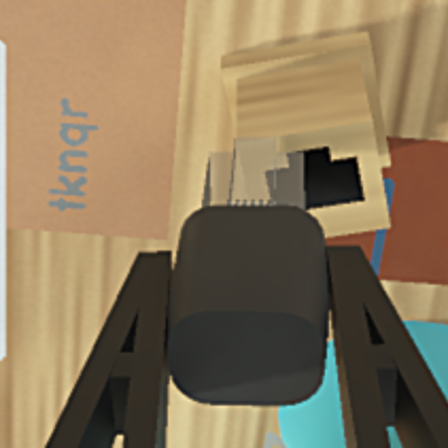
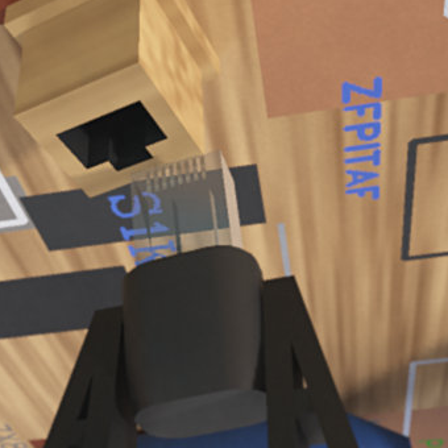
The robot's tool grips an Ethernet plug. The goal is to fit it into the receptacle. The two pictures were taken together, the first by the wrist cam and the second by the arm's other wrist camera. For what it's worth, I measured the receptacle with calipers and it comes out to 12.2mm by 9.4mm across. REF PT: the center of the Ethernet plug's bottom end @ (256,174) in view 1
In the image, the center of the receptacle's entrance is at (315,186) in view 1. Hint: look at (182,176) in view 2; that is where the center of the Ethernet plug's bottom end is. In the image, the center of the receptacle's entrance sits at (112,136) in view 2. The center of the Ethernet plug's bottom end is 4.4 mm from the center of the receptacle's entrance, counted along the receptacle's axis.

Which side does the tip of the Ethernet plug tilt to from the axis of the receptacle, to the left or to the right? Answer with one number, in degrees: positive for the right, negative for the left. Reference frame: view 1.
2
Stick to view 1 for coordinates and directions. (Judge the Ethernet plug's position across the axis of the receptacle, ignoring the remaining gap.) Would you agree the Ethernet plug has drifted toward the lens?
Yes
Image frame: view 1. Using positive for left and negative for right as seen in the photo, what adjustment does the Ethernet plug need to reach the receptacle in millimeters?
-7.3 mm
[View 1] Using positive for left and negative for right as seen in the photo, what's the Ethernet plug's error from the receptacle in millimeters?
+7.3 mm
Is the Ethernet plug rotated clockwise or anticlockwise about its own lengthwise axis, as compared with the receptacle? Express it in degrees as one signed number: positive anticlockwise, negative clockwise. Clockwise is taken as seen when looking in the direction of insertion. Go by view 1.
-9
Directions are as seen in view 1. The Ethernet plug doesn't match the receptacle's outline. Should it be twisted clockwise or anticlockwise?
anticlockwise
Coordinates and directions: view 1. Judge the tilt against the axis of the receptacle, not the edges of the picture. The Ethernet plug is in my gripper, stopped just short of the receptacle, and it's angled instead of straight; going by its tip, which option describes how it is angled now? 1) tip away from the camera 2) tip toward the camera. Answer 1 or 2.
1
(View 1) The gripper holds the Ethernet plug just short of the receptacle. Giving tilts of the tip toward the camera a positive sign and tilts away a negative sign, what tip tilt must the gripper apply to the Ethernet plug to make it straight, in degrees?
+5°
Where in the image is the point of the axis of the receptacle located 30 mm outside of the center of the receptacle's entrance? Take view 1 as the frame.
(334,365)
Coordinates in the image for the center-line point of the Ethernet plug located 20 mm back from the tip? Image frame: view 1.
(250,276)
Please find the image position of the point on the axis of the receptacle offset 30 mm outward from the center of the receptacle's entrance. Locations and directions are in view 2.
(102,342)
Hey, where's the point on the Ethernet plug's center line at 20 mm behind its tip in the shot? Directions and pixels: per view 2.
(196,314)
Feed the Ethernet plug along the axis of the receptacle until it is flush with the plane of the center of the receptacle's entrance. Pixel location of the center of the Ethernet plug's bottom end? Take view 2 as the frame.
(181,150)
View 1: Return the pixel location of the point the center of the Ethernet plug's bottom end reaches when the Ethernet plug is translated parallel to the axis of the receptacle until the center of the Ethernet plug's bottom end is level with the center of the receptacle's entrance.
(256,154)
